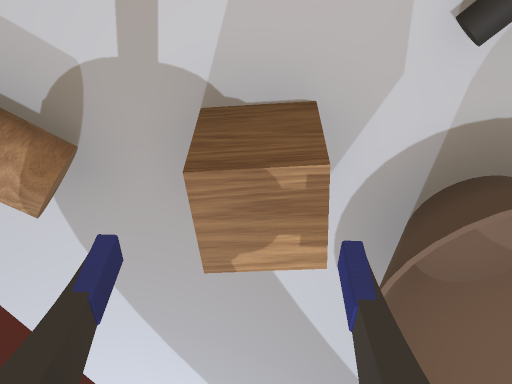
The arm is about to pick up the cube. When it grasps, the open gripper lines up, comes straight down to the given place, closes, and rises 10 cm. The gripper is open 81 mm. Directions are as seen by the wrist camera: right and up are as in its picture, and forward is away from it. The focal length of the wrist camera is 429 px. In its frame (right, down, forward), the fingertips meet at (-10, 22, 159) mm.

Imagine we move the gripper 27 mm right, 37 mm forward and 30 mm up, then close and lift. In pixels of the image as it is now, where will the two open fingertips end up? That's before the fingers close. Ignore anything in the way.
(205, 171) and (383, 175)

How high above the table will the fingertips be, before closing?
35 mm

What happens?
A finger hits the cube on the way in.

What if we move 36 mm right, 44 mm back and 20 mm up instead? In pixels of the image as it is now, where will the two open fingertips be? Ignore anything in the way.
(203, 194) and (506, 201)

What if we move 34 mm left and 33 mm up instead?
(30, 157) and (248, 163)

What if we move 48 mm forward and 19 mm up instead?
(152, 195) and (319, 199)

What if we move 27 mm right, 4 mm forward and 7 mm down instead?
(194, 265) and (407, 271)
